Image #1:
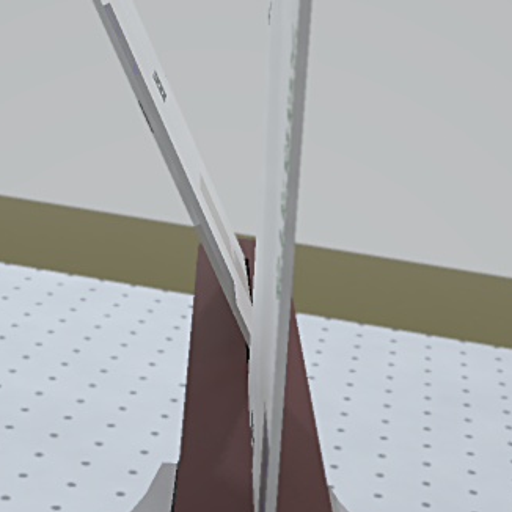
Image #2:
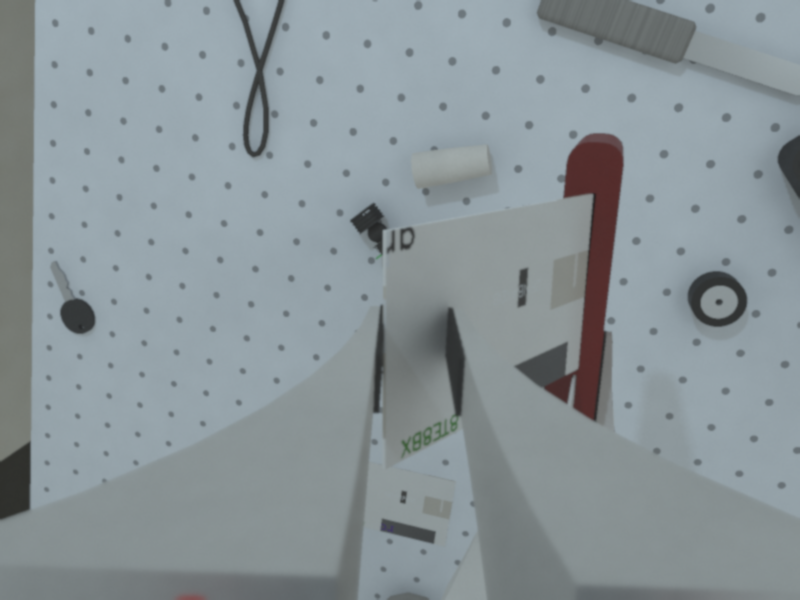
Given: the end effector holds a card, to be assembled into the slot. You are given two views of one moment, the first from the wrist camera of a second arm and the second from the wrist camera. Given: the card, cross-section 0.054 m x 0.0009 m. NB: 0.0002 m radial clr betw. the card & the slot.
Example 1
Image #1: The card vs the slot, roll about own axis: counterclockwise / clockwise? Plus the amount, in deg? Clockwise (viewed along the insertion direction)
counterclockwise, 1 degree

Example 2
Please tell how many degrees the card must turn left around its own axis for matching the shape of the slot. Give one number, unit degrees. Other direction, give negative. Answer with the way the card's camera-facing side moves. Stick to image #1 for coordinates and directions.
1

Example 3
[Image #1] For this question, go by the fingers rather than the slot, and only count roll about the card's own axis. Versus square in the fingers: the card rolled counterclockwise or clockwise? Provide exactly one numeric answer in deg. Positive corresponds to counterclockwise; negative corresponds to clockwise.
2

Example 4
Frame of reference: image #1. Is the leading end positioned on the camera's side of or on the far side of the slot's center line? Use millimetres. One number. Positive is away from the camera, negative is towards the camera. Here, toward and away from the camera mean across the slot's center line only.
0.0

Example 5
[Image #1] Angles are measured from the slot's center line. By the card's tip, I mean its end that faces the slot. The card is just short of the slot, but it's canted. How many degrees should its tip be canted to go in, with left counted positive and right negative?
+26°

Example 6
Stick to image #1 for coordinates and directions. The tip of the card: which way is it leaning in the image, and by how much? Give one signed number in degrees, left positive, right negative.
-26°
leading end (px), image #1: (248, 300)
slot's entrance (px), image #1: (247, 303)
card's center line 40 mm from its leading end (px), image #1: (138, 52)
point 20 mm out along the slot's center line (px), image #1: (254, 174)
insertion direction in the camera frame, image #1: [-0.04, 0.90, 0.44]
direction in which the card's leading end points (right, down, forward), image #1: [0.41, 0.83, 0.39]
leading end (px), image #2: (584, 284)
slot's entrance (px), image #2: (584, 283)
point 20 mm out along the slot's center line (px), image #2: (580, 301)
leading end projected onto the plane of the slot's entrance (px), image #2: (584, 283)
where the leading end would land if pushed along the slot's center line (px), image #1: (248, 303)

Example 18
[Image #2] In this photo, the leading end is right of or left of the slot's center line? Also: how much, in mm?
0.0 mm

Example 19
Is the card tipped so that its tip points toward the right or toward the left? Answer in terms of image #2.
Its tip points toward the right.

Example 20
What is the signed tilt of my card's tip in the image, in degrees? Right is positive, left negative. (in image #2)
26°
